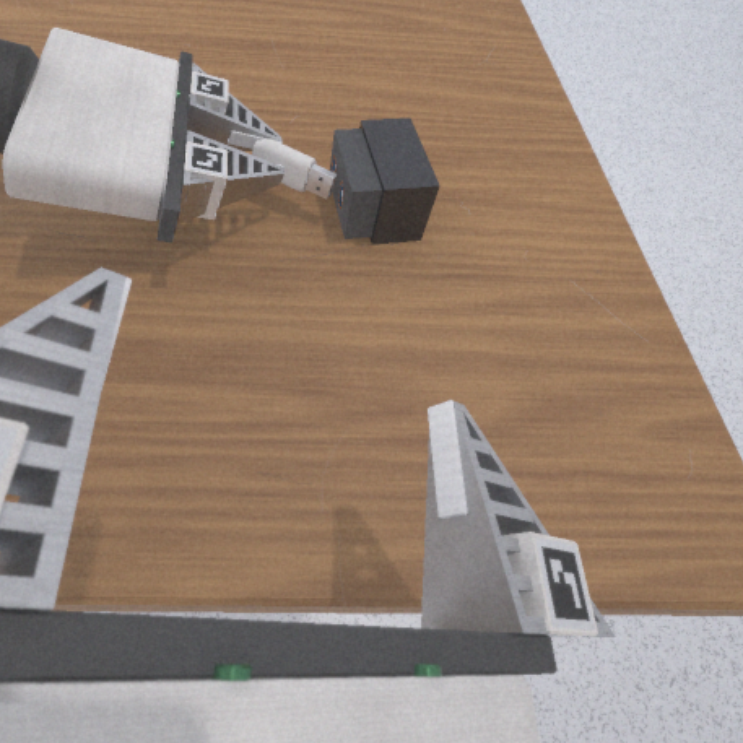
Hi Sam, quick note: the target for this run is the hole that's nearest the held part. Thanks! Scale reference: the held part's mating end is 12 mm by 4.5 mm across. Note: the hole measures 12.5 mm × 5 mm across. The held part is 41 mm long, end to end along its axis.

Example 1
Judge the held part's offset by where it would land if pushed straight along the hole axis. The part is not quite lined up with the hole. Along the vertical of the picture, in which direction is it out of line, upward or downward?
Upward
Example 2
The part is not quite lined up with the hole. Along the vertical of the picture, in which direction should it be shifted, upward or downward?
Downward
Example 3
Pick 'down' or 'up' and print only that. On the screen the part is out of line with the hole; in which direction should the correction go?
down
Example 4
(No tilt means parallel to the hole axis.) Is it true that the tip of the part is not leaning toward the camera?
No
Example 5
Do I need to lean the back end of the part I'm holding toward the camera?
Yes.
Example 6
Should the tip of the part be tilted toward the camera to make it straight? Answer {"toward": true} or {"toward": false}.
{"toward": false}
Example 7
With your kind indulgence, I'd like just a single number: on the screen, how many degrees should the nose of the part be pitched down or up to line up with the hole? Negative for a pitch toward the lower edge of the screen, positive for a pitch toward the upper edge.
+28°
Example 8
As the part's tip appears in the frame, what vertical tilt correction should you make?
Tip tilted up
